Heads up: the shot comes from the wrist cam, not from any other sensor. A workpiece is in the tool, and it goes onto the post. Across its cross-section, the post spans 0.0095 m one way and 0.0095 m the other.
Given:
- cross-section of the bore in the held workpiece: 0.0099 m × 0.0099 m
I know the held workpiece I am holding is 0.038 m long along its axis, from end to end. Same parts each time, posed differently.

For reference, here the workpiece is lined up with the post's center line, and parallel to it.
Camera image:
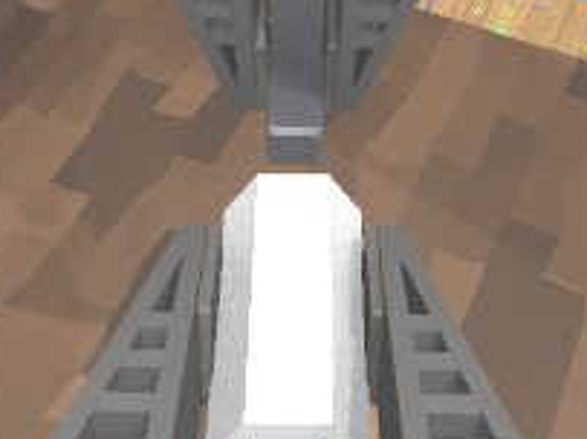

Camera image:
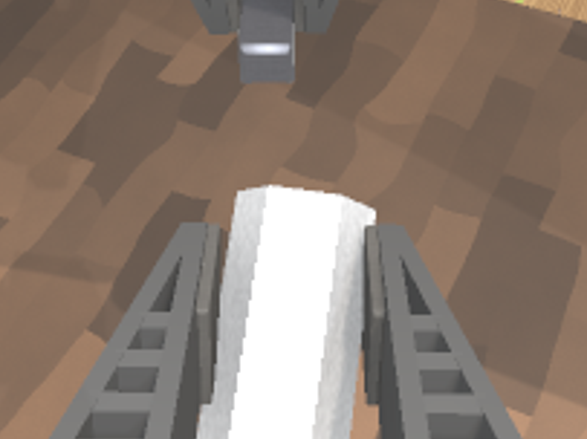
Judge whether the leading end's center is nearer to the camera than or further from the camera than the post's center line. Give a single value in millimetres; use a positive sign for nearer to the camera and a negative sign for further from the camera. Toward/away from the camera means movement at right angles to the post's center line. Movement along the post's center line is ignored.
-0.2
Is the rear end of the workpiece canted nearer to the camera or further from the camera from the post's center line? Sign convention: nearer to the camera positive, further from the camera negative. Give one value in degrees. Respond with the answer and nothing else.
-28
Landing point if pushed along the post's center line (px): (307, 70)

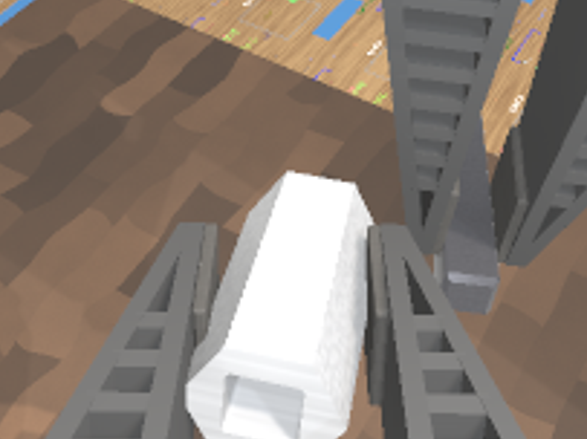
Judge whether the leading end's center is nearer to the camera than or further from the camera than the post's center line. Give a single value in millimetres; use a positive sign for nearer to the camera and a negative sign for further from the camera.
20.1
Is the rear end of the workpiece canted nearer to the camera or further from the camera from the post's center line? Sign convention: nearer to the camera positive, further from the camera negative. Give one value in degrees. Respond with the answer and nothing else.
11
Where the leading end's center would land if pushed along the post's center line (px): (315, 213)

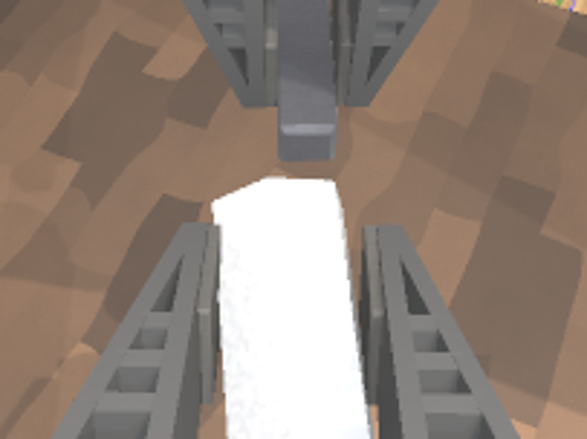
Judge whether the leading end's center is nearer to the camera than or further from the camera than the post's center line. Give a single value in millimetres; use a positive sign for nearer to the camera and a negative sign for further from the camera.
-0.4
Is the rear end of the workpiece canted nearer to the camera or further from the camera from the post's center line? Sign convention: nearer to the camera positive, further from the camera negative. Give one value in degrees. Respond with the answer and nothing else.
-10
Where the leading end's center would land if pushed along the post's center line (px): (278, 150)

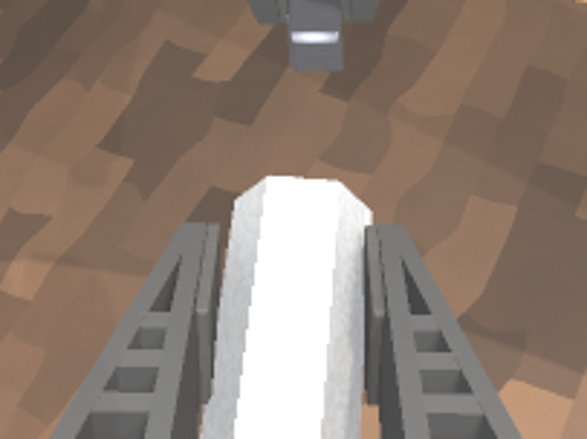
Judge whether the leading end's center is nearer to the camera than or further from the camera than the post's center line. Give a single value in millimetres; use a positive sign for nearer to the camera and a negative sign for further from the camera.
-1.2
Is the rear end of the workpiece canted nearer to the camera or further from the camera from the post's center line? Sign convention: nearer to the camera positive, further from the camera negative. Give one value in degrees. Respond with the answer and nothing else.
-11
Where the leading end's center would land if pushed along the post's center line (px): (305, 61)
